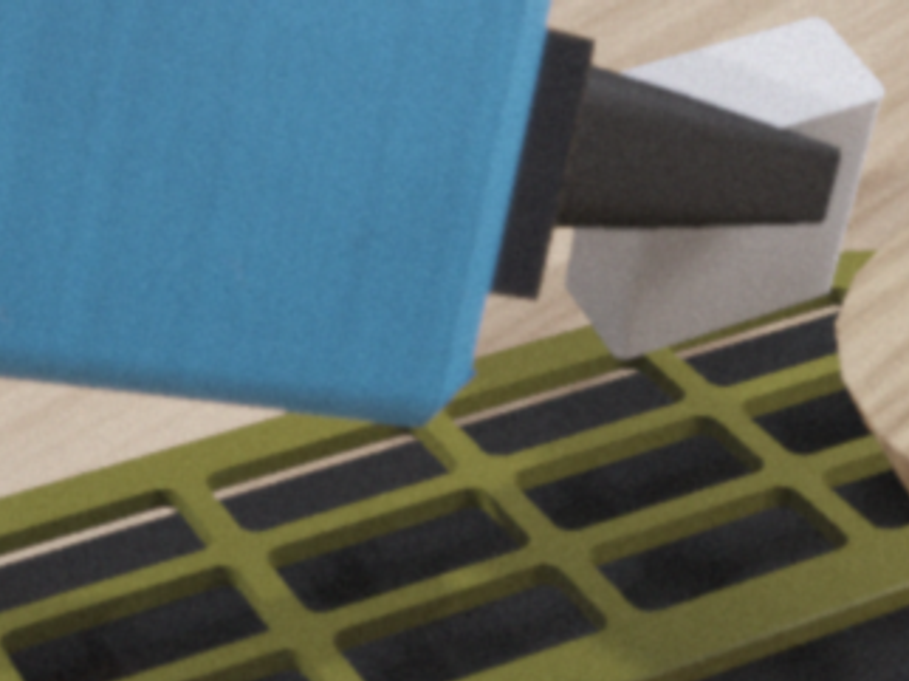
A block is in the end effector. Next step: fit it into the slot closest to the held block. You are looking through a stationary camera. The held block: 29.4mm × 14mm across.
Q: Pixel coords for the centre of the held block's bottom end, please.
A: (697, 286)

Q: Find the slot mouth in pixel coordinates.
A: (718, 547)

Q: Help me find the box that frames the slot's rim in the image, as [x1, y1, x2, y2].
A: [578, 481, 857, 617]

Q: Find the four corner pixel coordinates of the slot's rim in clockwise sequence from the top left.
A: (578, 550), (788, 481), (857, 543), (642, 617)

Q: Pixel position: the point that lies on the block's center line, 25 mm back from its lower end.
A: (733, 120)

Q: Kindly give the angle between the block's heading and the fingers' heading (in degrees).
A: 69°

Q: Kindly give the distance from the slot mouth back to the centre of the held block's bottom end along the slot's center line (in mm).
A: 38.6 mm

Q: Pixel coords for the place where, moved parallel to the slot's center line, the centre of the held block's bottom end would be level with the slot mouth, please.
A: (690, 556)

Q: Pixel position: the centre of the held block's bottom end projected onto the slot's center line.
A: (727, 277)

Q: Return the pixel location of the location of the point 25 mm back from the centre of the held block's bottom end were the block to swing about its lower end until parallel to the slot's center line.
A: (703, 86)

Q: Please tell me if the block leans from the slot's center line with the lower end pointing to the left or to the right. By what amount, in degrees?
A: Left, 8°

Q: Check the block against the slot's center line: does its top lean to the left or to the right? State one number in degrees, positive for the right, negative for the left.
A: +8

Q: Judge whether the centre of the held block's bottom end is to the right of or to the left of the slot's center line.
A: Left

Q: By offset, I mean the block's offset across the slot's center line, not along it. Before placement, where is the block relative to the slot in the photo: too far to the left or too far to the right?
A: It's too far to the left.

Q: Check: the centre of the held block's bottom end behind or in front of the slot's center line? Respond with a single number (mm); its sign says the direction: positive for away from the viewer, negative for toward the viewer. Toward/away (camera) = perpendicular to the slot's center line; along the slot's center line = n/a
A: -2.3

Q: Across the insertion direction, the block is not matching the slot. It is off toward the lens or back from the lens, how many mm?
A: Toward the lens, 2.3 mm.

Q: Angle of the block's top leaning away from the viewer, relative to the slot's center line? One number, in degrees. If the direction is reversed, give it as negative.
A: -15
